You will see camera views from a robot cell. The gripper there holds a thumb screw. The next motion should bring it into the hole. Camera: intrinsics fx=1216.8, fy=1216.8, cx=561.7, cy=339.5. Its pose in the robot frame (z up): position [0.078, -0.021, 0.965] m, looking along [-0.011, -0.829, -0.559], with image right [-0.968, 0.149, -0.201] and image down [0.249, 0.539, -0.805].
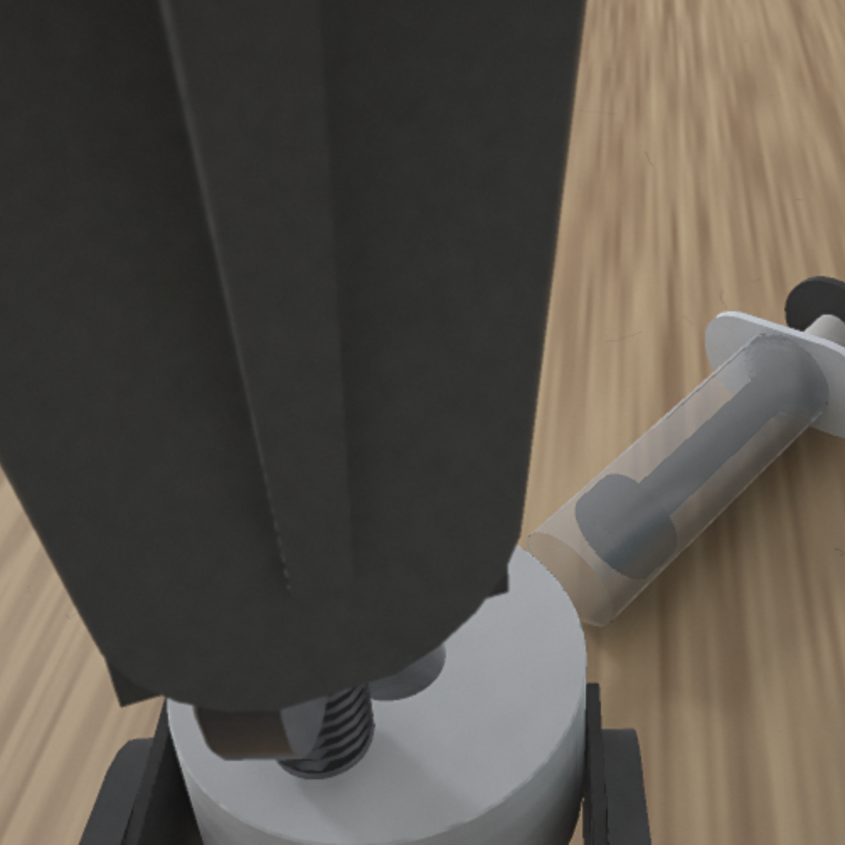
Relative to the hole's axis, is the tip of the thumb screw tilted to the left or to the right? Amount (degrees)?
0°
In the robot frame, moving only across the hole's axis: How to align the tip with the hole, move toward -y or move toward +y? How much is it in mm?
7.8 mm -y
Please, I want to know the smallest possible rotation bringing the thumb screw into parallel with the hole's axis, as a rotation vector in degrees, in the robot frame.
[0, 0, 0]
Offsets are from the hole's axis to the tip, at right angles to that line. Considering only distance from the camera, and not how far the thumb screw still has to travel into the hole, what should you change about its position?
Move it farther from the camera
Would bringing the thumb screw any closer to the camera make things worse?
Yes
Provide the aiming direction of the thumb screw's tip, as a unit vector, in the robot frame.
[0.20, -0.04, -0.98]
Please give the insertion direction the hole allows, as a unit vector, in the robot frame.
[0.20, -0.04, -0.98]
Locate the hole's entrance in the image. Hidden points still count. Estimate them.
[392, 657]
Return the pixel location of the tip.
[322, 737]
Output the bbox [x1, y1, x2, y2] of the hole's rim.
[338, 616, 445, 700]
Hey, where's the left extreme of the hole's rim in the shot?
[339, 667]
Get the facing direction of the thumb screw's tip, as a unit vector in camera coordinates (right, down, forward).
[0.00, 0.82, 0.58]
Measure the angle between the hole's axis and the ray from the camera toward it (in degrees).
41
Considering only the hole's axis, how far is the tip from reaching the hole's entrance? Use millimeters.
1.1 mm
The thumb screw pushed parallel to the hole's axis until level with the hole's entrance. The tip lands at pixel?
[324, 745]
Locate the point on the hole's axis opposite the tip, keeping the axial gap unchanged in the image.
[391, 648]
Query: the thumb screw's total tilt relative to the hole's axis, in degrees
0
